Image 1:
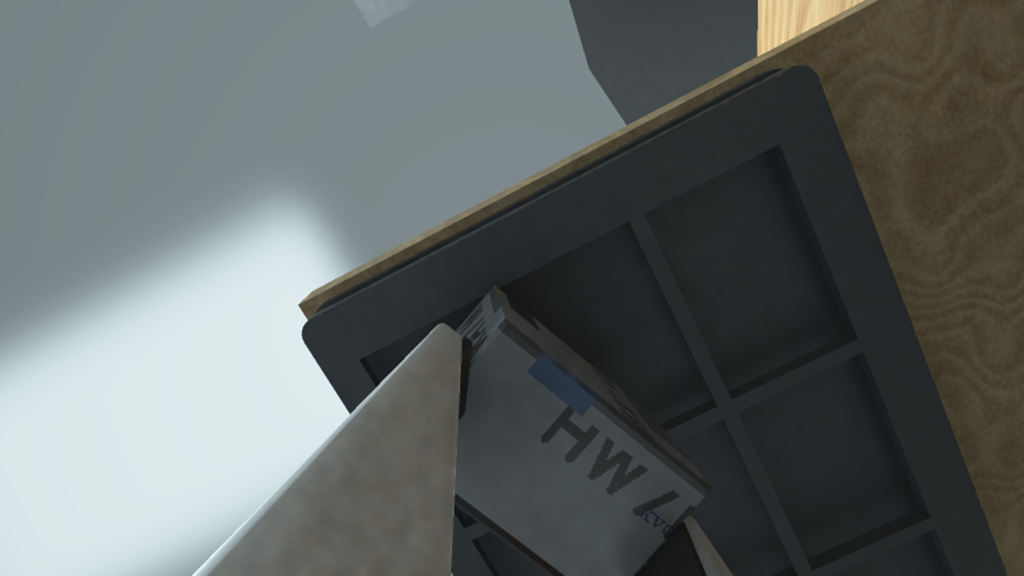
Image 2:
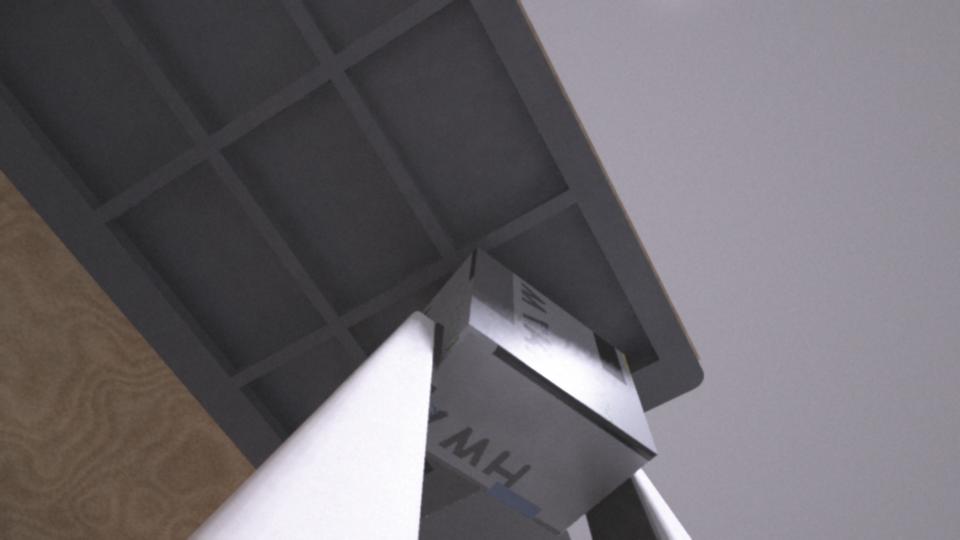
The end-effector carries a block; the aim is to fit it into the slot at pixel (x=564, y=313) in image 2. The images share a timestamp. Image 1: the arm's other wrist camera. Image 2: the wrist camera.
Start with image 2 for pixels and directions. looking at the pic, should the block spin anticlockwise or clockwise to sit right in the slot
clockwise
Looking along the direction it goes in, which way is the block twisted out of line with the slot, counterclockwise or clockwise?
It's twisted 22° counterclockwise out of line.
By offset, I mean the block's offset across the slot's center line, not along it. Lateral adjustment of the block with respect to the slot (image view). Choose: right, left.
Right
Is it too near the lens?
No
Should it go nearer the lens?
Yes
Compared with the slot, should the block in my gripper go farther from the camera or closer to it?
It should go closer to the camera.
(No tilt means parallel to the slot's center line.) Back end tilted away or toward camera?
away
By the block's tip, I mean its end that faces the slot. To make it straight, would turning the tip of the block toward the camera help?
No
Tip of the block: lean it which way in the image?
Left
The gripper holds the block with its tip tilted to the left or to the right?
The tip is tilted to the right.
